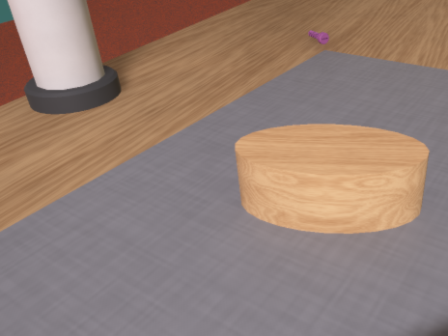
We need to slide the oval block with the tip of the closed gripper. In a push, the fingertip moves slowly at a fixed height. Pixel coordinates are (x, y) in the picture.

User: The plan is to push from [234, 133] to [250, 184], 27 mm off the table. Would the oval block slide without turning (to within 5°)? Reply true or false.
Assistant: false
